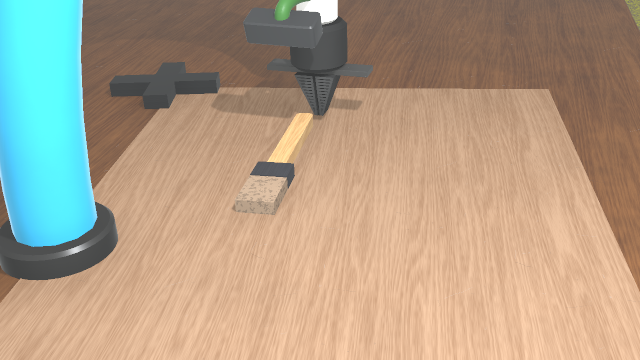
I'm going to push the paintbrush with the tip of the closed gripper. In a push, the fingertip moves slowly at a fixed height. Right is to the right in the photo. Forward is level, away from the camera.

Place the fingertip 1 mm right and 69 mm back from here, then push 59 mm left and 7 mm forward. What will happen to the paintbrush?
It slides, and turns counterclockwise by about 25° (seen from above).
